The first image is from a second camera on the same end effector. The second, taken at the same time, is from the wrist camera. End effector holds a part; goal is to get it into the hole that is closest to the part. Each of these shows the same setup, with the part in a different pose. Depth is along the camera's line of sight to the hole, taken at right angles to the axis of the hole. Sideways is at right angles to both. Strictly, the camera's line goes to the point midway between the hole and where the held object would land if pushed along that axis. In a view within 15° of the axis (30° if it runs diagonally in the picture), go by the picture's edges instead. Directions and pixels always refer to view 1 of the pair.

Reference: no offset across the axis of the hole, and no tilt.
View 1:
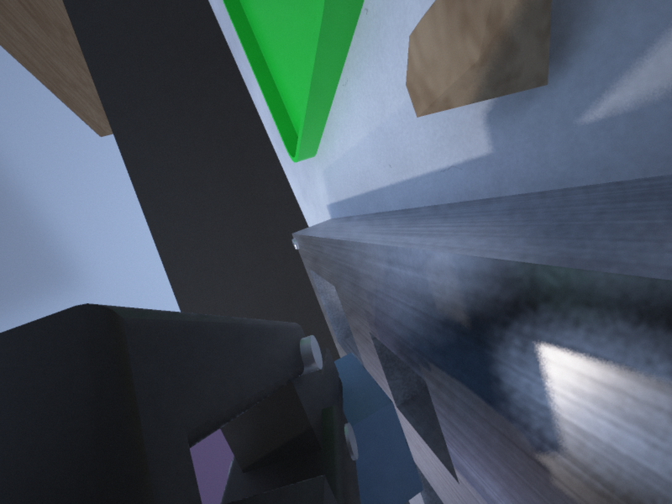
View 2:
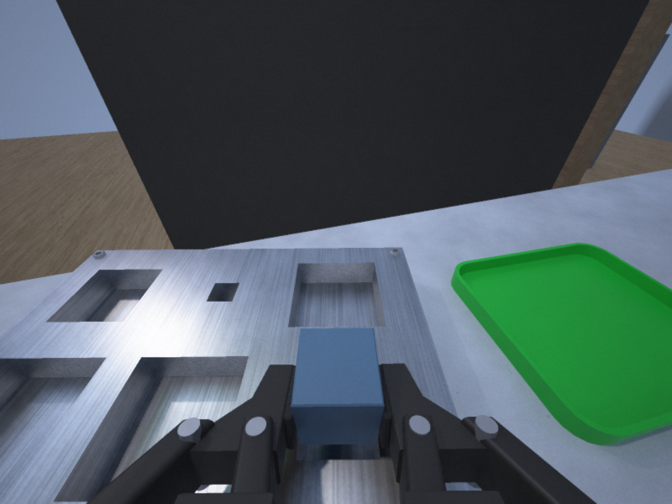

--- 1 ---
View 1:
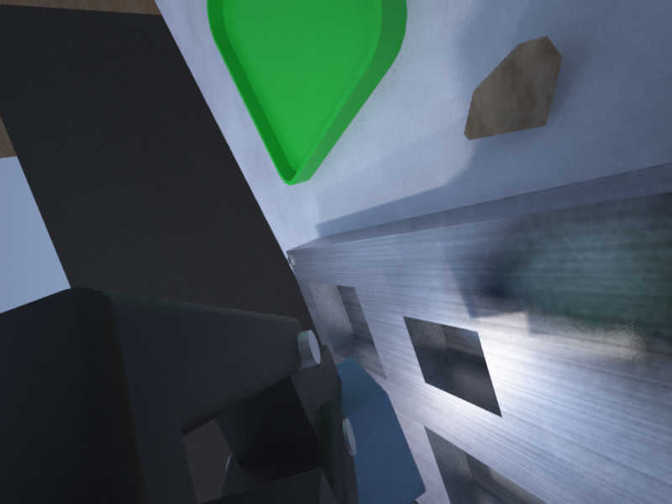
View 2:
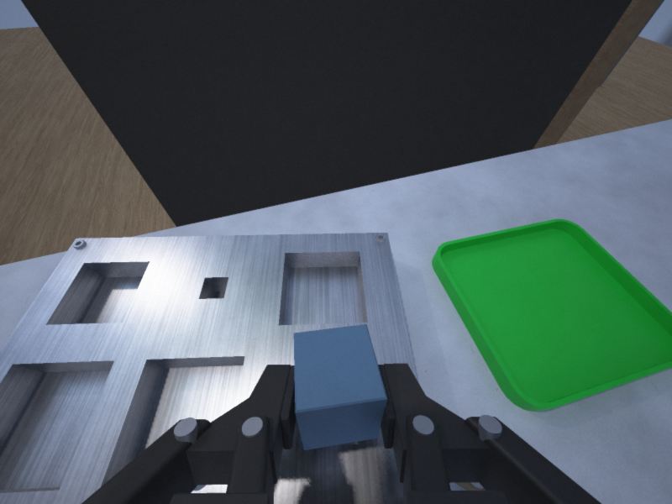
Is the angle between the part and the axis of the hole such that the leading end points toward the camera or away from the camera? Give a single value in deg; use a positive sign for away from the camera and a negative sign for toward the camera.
-12

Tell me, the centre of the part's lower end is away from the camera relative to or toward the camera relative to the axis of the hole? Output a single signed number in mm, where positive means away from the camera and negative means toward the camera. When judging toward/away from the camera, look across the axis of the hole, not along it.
-5.0

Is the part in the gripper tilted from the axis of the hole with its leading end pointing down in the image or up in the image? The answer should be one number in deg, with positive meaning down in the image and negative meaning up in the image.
10

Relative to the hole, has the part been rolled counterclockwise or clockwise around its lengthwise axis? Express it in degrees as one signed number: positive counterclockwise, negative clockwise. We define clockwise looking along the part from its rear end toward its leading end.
6

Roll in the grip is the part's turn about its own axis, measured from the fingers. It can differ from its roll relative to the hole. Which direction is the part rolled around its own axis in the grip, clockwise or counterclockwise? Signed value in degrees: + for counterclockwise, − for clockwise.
8

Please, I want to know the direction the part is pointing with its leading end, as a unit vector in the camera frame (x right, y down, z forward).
[0.89, -0.38, 0.25]
